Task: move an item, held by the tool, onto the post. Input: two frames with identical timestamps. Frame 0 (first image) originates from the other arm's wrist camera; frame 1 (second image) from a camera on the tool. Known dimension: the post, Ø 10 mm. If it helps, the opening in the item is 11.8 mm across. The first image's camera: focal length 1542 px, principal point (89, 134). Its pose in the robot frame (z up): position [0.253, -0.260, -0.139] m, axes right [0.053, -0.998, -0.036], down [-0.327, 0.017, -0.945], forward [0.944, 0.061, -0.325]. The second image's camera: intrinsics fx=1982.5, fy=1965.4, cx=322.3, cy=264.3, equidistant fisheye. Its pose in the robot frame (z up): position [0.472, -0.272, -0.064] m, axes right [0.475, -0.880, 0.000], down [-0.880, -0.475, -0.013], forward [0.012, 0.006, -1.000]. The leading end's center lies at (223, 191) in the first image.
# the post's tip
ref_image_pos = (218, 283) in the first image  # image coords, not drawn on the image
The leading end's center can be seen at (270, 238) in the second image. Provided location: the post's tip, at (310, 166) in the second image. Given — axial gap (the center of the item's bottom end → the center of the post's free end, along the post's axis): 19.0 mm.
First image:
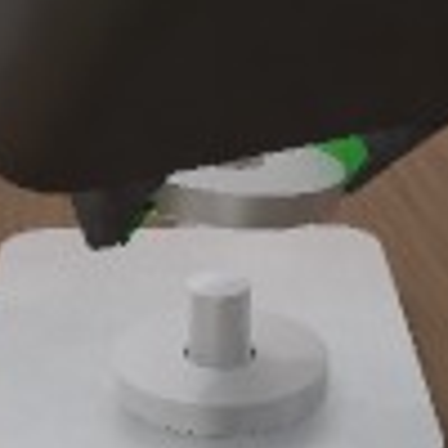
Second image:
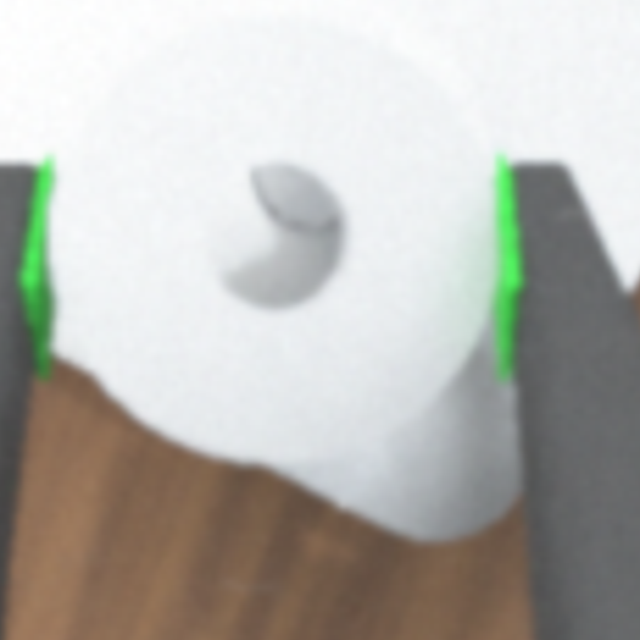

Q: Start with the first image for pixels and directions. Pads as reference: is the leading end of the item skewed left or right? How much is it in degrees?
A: Hard to tell from this view: somewhere between 26° left and 14° right. I'd look again from closer, or from another side.
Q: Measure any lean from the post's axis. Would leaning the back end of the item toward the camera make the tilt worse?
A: No
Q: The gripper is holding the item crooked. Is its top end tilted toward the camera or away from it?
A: away
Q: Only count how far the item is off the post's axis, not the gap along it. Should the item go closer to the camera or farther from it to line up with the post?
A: Farther
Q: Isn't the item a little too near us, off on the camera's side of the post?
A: Yes
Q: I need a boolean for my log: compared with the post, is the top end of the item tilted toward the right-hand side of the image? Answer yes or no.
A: yes
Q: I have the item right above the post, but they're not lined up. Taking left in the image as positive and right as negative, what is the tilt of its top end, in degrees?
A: -6°
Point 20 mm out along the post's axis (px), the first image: (217, 167)
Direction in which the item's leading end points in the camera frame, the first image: [-0.08, 0.96, 0.27]
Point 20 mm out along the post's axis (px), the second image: (309, 151)
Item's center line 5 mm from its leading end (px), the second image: (277, 237)
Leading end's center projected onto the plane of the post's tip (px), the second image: (276, 244)
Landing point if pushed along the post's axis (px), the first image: (224, 304)
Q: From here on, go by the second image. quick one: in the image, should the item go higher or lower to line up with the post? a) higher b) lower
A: a
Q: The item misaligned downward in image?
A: Yes
